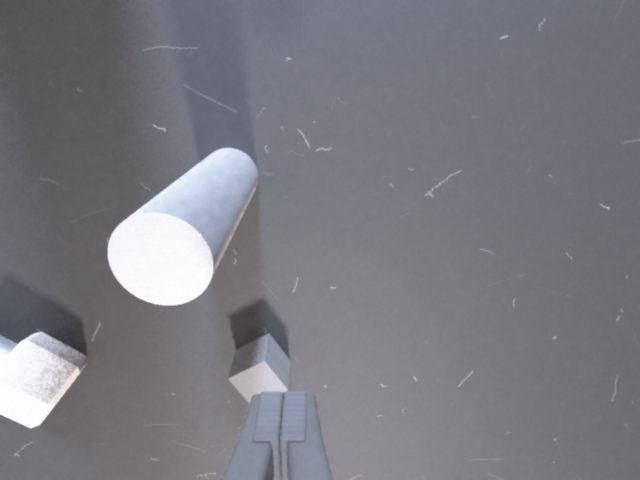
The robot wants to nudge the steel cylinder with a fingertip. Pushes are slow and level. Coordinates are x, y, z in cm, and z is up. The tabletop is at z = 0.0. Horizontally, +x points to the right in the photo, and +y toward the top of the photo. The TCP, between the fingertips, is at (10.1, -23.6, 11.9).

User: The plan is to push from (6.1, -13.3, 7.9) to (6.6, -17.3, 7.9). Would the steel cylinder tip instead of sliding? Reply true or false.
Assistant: true
